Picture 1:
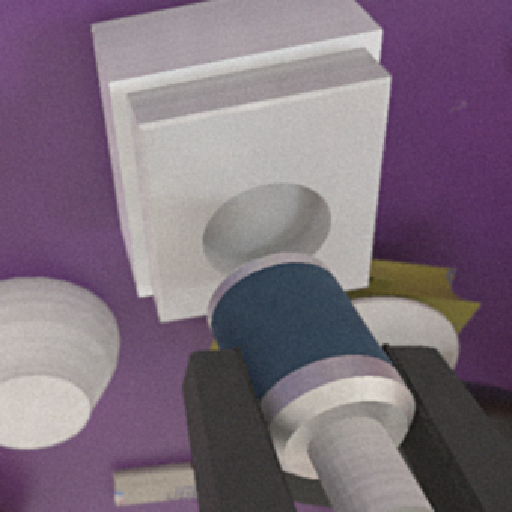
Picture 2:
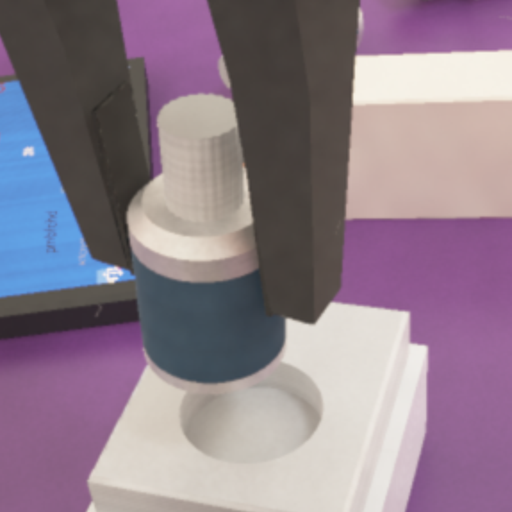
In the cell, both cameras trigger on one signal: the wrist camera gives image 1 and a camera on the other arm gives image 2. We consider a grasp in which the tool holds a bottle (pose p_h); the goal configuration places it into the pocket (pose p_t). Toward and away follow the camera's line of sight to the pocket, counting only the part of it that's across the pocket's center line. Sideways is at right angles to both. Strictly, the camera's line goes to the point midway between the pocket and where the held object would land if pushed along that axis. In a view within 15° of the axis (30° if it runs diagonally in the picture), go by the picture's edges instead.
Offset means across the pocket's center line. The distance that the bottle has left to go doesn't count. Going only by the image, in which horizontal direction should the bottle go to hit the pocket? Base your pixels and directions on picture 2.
Rightward
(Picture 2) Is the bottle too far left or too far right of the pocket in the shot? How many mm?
Left, 3.9 mm
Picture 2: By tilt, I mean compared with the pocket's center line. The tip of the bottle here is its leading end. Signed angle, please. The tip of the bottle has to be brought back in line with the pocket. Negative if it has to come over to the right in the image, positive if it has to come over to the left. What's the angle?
-3°
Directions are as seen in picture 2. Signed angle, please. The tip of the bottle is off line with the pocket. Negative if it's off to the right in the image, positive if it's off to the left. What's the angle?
3°
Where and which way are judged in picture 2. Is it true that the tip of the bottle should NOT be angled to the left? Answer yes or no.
yes
